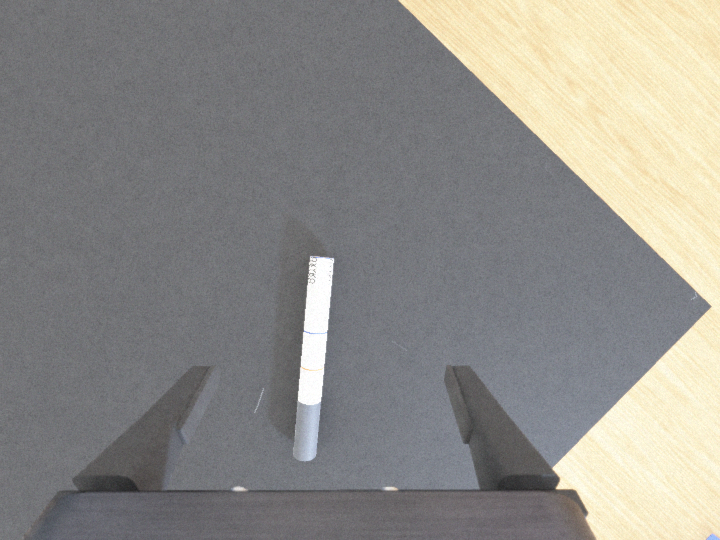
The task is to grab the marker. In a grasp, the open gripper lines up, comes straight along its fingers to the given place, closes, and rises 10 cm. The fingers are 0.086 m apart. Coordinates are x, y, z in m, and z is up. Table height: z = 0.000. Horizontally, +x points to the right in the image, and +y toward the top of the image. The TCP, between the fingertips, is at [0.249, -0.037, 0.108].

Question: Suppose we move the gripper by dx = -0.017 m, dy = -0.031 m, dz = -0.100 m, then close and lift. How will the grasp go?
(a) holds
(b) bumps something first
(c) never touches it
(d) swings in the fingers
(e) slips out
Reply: a

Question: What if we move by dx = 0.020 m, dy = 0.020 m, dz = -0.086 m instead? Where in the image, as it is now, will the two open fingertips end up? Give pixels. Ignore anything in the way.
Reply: [307, 292] and [440, 292]

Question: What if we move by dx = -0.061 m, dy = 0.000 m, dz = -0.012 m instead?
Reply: [83, 361] and [290, 361]

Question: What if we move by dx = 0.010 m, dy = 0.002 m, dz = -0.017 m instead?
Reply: [259, 353] and [457, 353]

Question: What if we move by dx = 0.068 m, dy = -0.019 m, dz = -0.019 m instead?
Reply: [391, 398] and [583, 397]
